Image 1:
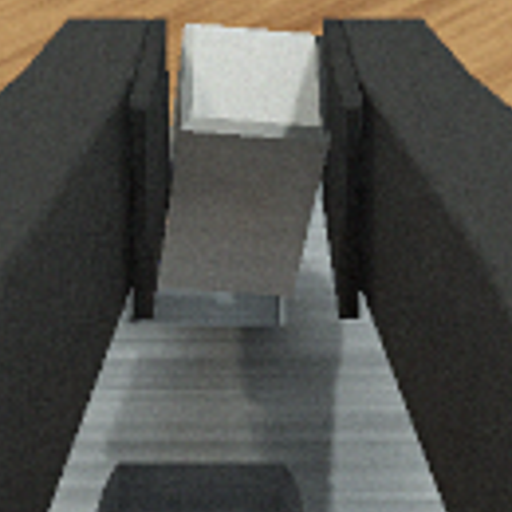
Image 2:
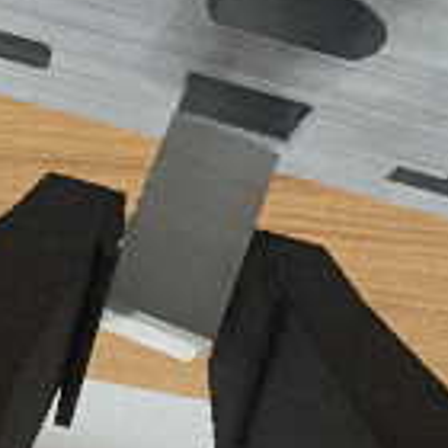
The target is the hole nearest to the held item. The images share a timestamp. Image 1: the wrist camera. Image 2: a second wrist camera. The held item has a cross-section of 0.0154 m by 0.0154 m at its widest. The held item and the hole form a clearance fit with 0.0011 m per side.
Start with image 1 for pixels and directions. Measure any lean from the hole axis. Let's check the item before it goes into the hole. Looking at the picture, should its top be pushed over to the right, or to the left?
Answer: Left
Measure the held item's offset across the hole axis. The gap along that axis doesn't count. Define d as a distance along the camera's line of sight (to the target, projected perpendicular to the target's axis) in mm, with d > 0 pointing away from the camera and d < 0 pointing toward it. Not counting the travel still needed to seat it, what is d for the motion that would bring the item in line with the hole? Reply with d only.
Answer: 2.9
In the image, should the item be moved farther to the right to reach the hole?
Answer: No
